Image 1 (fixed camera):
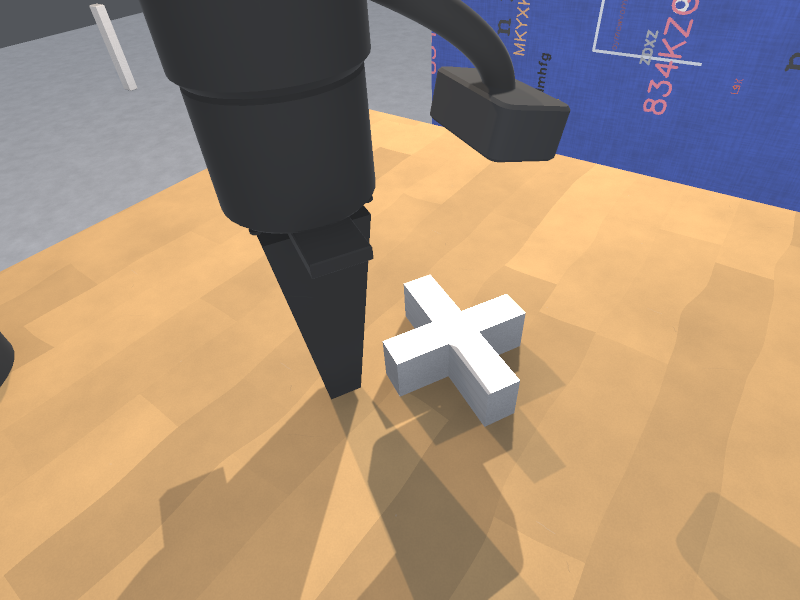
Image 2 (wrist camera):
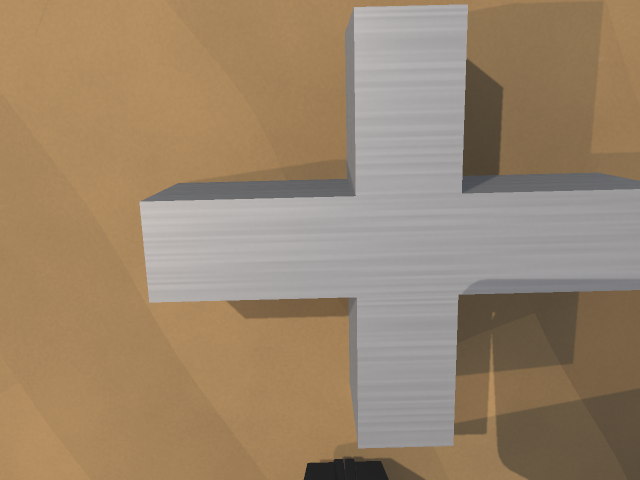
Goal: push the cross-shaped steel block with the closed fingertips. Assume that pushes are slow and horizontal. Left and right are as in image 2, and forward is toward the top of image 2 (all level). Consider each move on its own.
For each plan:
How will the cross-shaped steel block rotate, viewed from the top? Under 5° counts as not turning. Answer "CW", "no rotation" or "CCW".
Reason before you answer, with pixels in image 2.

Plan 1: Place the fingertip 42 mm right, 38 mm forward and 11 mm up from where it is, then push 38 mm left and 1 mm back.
Center of mass: (396, 230)
Path: (543, 368) to (365, 372)
Looking along the push, its line passes 31 mm left of the center of mass.
Pushing on the left turns it clockwise.
Answer: CW

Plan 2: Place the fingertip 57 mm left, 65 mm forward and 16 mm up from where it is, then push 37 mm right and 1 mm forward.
Center of mass: (396, 230)
Path: (62, 253) to (250, 248)
Looking along the push, its line passes 2 mm right of the center of mass.
That leaves almost no lever to turn it.
Answer: no rotation

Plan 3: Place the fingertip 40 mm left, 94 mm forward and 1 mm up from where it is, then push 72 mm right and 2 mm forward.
Center of mass: (396, 230)
Path: (156, 103) to (497, 94)
Looking along the push, its line passes 27 mm left of the center of mass.
Pushing on the left turns it clockwise.
Answer: CW
